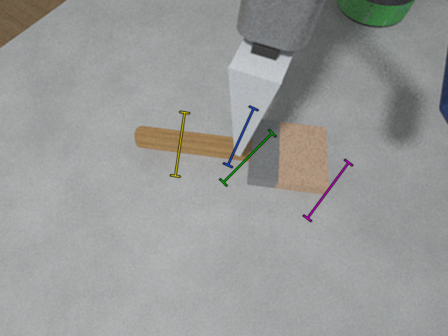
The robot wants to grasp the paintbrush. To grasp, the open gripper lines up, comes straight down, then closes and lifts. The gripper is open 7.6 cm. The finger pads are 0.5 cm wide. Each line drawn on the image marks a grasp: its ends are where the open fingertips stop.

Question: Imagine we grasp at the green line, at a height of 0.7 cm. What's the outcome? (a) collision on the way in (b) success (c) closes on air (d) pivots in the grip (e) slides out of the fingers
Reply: a
